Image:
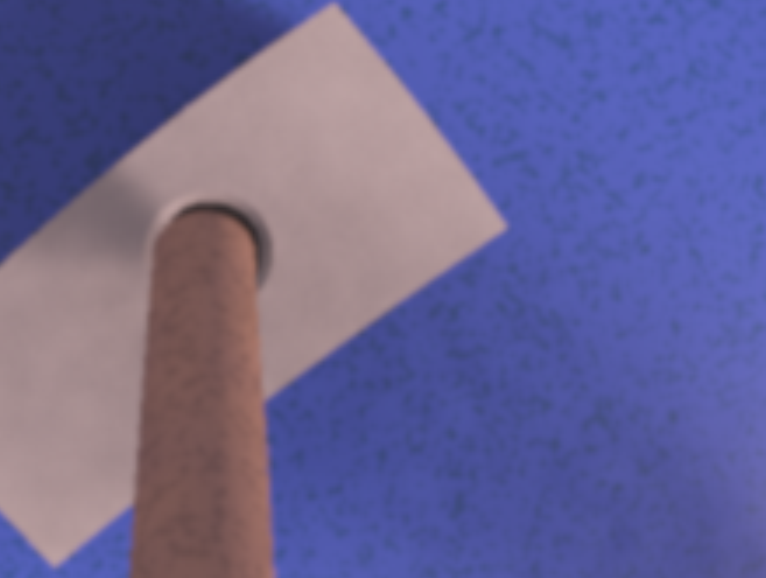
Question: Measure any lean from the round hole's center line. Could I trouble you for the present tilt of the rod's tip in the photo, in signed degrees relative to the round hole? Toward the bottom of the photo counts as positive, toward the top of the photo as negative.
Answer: -27°

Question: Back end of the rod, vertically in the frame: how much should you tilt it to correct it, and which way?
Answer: 27°, up

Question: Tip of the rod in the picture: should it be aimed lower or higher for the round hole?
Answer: lower
